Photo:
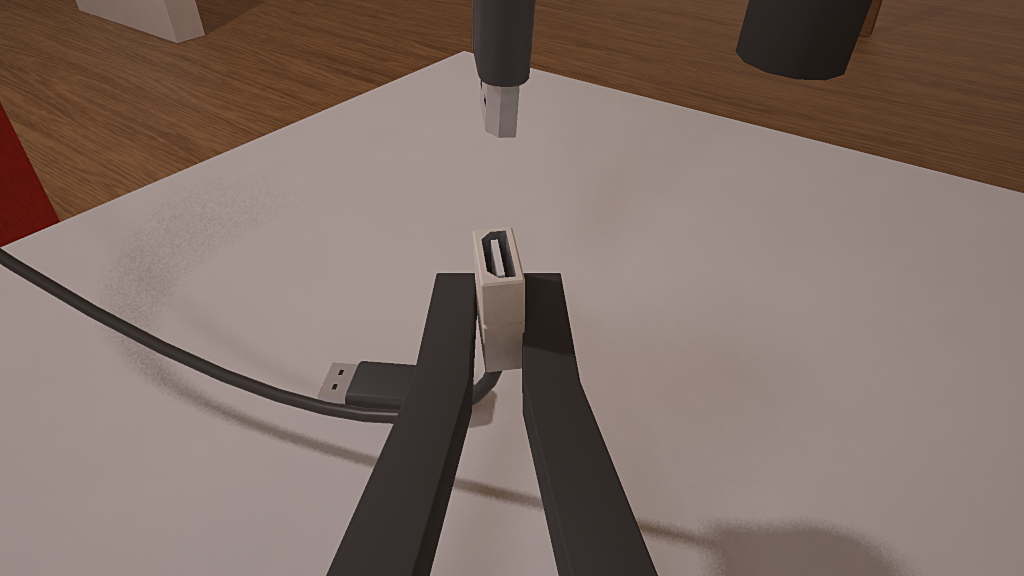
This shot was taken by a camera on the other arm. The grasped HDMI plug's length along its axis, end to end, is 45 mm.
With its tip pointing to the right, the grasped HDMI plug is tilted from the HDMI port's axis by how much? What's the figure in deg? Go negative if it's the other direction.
-4
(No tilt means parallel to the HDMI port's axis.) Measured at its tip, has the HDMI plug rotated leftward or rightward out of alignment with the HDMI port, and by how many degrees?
Leftward, 4°
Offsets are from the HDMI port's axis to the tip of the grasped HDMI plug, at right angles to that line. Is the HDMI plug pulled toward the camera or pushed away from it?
pulled
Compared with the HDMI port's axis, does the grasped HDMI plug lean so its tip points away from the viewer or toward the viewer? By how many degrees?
1° away
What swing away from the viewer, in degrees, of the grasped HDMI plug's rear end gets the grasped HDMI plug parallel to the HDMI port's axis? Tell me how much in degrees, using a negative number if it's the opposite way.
1
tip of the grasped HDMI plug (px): [496, 117]
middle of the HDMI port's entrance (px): [497, 253]
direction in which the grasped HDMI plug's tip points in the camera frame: [-0.06, 0.75, 0.66]
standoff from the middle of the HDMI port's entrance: 29 mm
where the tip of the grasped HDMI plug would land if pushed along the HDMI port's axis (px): [500, 260]
